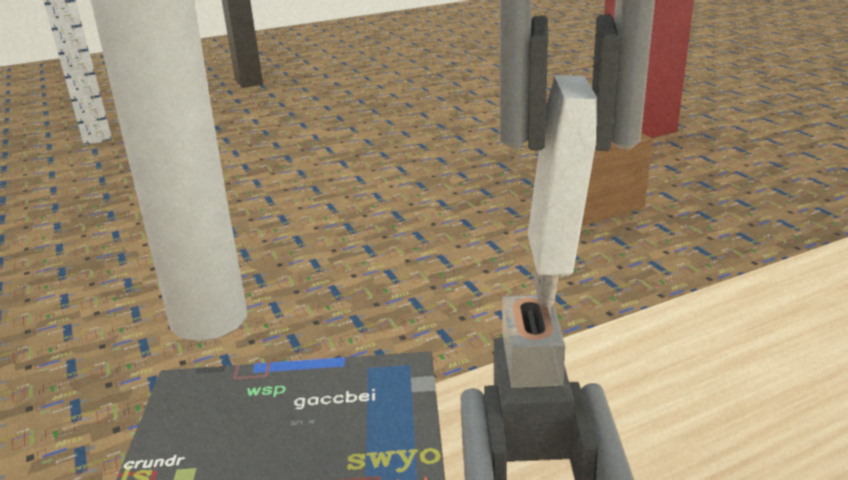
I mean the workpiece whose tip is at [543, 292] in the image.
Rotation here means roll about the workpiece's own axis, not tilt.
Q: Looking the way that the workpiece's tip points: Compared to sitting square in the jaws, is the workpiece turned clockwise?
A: no

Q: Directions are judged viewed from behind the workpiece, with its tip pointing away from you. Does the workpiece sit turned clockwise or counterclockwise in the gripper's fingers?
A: counterclockwise
